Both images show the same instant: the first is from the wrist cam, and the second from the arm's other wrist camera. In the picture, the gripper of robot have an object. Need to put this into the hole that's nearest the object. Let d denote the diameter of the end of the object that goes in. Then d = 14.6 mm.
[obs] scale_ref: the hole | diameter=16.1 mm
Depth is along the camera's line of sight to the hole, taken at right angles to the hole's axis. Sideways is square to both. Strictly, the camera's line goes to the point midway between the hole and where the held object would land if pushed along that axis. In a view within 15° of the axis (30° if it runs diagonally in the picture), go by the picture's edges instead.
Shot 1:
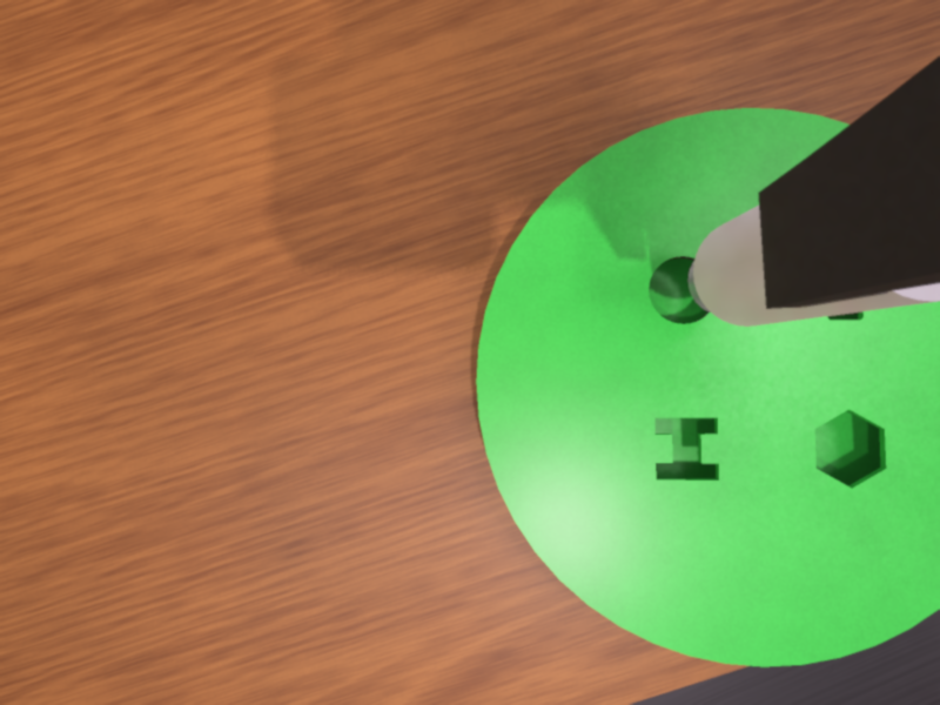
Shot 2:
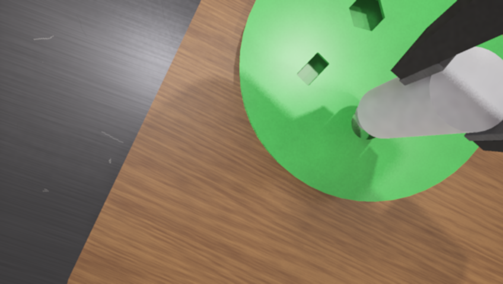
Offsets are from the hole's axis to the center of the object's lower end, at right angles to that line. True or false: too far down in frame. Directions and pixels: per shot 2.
False
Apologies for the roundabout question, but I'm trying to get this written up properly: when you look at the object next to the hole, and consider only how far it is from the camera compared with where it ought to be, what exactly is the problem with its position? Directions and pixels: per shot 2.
It's too close to the camera
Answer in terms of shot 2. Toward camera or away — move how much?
3.1 mm away from the camera.
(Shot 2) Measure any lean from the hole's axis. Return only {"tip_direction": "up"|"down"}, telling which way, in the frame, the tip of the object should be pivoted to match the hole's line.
{"tip_direction": "up"}
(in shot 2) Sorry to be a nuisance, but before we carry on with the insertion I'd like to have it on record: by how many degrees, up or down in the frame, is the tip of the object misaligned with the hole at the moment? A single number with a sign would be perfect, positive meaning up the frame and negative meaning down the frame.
-4°
